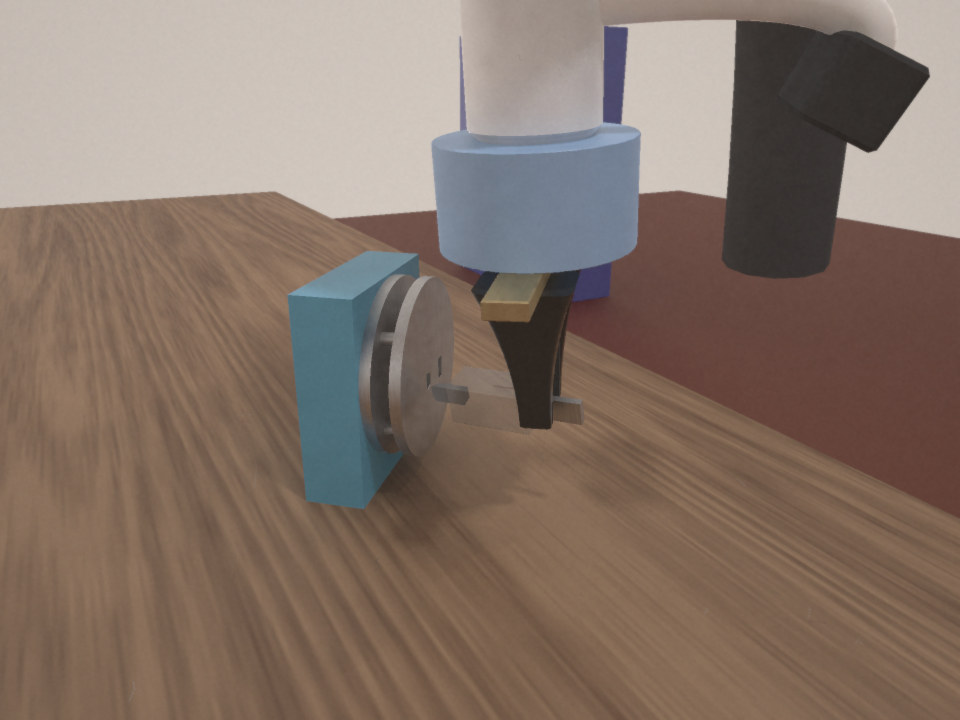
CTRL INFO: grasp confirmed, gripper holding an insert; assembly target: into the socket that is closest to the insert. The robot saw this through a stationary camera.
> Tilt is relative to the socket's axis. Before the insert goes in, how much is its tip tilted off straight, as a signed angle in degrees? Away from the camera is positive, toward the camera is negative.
+15°
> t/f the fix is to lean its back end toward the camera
false
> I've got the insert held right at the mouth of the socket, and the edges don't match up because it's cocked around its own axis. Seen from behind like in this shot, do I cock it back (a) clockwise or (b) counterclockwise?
a
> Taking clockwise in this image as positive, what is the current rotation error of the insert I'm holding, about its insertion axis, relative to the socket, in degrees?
-12°
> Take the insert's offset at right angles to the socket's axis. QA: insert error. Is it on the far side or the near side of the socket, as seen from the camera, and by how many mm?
Near side, 3.3 mm
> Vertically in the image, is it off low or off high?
Low
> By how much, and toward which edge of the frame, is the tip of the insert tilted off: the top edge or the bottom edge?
2° toward the top edge
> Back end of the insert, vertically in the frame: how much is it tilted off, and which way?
2°, down
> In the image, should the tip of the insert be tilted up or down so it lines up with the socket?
down
